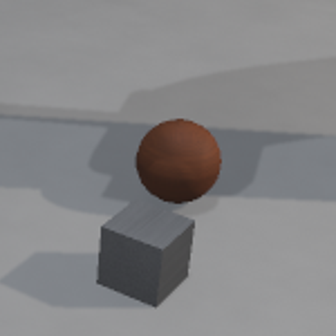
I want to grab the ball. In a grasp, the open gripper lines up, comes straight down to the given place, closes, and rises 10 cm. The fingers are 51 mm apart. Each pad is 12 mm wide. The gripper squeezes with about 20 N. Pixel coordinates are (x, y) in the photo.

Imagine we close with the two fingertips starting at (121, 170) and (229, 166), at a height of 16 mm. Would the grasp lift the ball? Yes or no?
Yes
